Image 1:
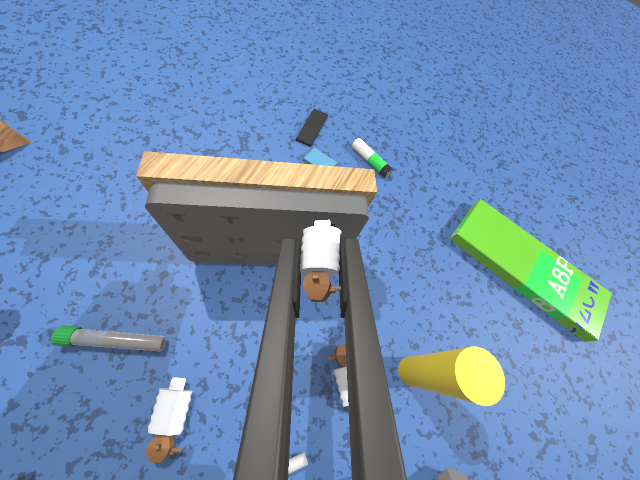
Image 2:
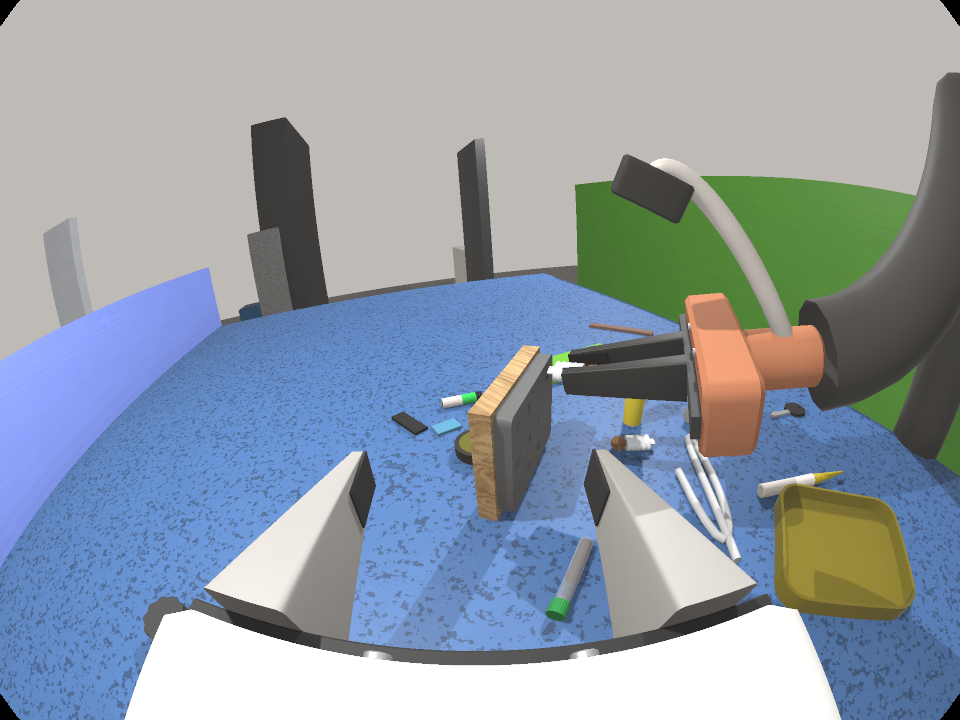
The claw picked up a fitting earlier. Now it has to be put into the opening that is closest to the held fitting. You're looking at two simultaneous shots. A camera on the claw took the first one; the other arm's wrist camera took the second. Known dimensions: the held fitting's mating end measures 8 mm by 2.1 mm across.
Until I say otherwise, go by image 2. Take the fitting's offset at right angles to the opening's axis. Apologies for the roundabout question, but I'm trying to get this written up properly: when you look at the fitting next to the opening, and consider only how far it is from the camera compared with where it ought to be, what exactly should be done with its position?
Move it farther from the camera
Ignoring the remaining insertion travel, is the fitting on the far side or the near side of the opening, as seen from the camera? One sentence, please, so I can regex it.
It is on the near side.
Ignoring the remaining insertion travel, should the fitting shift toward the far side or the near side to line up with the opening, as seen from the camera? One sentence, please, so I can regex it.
It should shift toward the far side.
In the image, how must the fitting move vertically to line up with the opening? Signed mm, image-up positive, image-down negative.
-5.6 mm
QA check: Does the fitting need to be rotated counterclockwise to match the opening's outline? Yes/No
No
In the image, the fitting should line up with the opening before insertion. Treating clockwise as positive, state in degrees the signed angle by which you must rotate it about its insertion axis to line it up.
+17.8°
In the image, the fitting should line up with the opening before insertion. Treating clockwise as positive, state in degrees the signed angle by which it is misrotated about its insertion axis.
-17.8°
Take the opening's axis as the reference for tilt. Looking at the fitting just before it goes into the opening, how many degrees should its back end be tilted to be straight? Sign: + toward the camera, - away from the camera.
-7.3°
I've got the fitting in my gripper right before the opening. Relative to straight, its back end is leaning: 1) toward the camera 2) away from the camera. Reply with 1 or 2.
1
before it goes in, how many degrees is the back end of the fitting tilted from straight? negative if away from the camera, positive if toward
+7.3°
